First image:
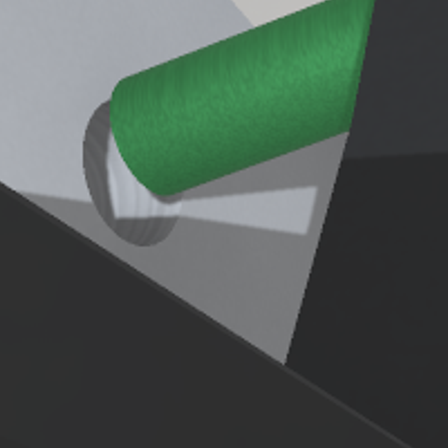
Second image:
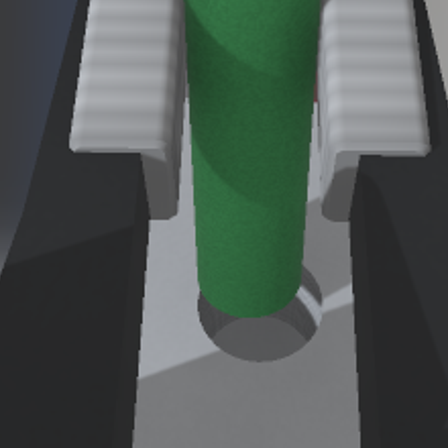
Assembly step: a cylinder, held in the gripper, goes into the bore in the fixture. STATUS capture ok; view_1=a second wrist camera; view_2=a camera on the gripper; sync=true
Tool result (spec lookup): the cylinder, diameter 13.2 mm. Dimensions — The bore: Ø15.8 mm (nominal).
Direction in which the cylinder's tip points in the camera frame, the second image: [-0.02, 0.74, 0.68]
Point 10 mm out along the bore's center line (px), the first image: (220, 147)
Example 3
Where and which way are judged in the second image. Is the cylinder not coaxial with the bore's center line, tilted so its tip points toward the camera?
Yes
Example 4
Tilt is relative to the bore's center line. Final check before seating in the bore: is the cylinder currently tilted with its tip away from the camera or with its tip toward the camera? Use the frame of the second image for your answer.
It is tilted with its tip 6° toward the camera.
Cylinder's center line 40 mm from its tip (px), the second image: (252, 27)
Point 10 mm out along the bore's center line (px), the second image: (261, 261)
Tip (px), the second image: (249, 273)
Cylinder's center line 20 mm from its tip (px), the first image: (323, 71)
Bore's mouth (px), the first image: (135, 171)
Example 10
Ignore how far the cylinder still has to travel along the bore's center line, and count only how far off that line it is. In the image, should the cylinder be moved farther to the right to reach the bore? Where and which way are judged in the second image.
Yes
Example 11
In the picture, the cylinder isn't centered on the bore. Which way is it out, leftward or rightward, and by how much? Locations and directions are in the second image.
Leftward, 1.4 mm
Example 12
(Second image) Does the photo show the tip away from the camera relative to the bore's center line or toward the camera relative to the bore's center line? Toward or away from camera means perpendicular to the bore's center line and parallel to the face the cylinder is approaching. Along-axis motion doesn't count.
Away
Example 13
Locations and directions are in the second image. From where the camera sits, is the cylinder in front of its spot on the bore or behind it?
behind
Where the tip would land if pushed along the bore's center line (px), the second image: (249, 282)
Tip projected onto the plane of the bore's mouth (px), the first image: (132, 141)
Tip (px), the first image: (151, 135)
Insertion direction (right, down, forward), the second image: [-0.03, 0.66, 0.75]
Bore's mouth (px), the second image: (260, 303)
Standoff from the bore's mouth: 2.3 mm
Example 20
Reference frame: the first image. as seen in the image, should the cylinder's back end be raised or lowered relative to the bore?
it should be lowered.
